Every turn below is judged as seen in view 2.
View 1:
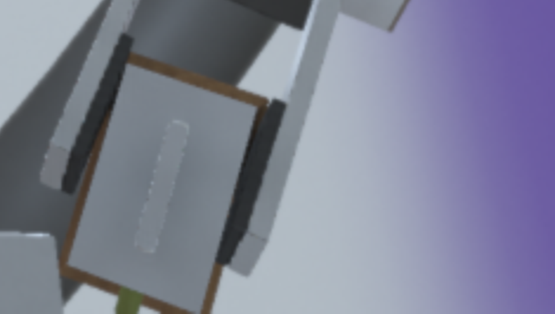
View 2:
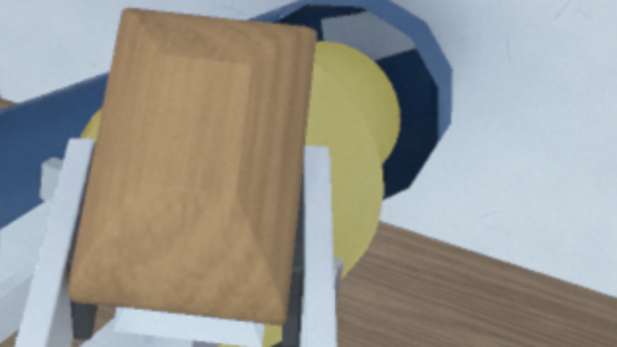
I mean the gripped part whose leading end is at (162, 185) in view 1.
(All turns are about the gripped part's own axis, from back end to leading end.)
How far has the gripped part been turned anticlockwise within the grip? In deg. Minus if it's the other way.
-5
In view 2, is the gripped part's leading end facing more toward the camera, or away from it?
away
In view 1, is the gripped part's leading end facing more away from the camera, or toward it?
toward
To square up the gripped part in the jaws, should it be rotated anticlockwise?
yes
